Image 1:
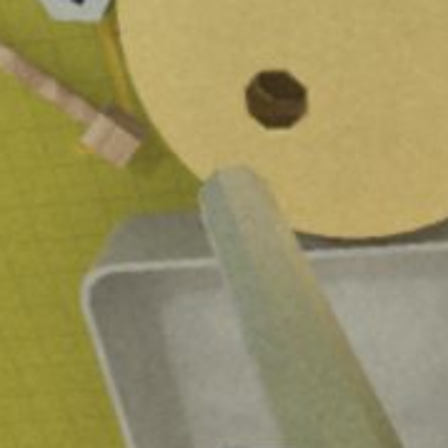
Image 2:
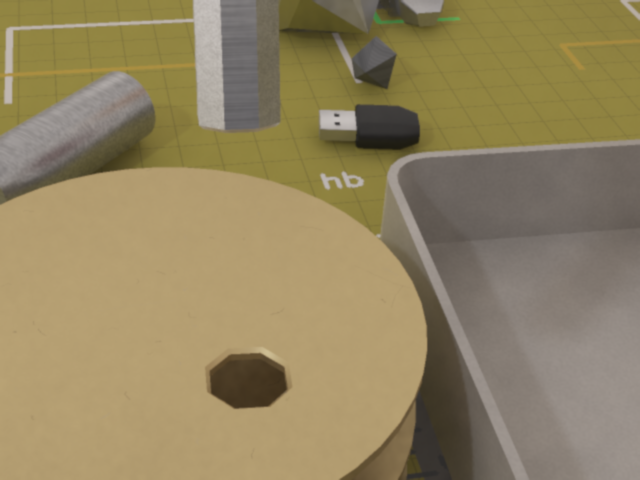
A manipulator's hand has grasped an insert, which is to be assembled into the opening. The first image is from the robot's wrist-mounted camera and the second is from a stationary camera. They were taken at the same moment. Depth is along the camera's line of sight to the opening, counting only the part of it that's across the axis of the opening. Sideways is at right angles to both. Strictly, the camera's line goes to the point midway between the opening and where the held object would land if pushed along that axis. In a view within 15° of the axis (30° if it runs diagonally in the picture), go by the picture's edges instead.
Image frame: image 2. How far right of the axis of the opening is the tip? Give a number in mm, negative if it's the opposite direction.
-2.5
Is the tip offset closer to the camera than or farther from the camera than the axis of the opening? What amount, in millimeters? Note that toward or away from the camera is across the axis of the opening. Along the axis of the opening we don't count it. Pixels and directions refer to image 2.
Closer, 1.5 mm
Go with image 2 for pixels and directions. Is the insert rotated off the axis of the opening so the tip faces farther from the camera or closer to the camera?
Closer
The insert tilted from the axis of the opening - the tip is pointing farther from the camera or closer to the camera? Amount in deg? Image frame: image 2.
Closer, 18°
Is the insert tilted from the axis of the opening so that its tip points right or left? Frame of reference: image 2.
Right
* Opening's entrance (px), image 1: [275, 102]
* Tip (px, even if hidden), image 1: [233, 197]
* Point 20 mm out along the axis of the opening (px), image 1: [265, 133]
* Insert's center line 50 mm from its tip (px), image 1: [293, 339]
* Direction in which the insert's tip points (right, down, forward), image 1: [-0.30, -0.50, 0.81]
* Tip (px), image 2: [238, 124]
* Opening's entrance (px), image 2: [248, 376]
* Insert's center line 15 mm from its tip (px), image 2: [236, 29]
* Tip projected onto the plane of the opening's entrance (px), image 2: [235, 382]
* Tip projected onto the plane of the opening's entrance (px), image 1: [269, 92]
